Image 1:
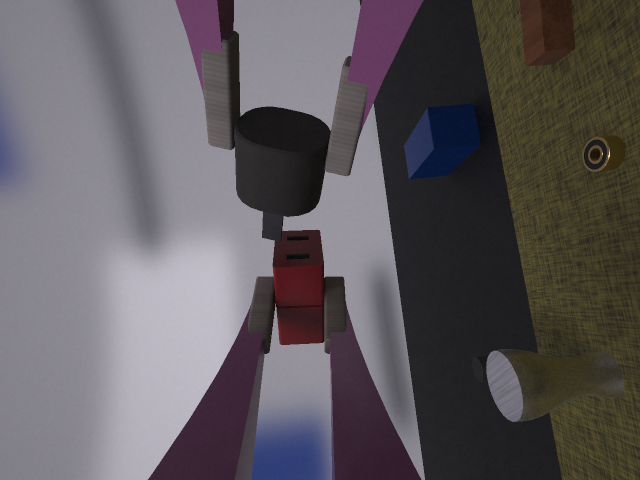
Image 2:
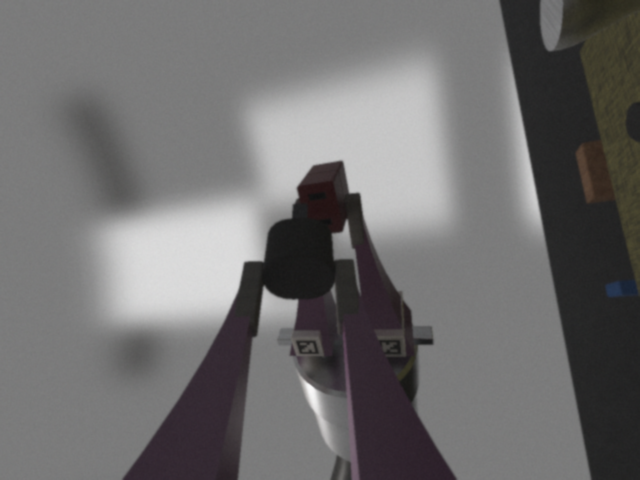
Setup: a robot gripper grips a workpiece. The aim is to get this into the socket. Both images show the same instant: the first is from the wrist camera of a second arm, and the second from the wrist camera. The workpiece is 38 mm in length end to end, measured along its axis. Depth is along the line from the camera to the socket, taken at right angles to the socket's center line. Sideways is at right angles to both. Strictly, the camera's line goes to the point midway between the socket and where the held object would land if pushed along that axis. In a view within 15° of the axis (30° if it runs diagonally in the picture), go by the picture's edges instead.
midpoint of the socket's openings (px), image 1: (298, 246)
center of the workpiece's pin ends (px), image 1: (276, 226)
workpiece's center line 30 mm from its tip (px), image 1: (282, 151)
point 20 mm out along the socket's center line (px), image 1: (295, 194)
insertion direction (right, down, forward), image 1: [0.01, 0.86, 0.50]
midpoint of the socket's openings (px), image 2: (320, 209)
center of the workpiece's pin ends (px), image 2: (301, 216)
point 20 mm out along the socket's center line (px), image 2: (311, 227)
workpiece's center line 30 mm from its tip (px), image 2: (299, 265)
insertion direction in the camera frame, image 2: [0.18, -0.45, 0.88]
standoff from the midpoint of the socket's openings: 8 mm
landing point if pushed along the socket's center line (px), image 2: (304, 209)
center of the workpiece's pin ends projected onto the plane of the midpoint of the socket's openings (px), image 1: (278, 246)
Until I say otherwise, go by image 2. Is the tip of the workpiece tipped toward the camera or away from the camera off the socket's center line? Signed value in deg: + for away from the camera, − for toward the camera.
-8
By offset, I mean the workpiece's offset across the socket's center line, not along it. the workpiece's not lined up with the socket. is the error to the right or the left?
to the left
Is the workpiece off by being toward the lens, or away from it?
Away from the lens, 4 mm.
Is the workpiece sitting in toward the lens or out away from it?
out
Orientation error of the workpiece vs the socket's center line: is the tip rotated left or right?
left
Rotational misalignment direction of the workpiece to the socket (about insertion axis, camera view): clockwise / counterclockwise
clockwise
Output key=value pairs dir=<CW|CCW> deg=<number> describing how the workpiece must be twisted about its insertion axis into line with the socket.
dir=CCW deg=13
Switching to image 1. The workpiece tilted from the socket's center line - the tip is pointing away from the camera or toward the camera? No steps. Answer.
away
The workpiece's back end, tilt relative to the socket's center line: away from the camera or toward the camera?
toward
